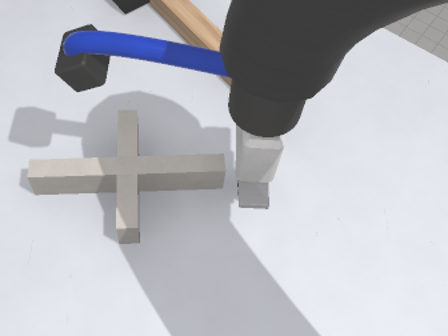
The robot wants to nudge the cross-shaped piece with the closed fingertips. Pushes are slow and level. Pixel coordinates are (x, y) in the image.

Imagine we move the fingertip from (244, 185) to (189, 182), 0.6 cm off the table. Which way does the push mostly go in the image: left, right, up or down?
left

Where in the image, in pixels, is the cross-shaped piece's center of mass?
(128, 174)

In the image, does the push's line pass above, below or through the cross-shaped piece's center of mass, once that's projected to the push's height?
Through it

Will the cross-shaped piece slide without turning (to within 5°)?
Yes.
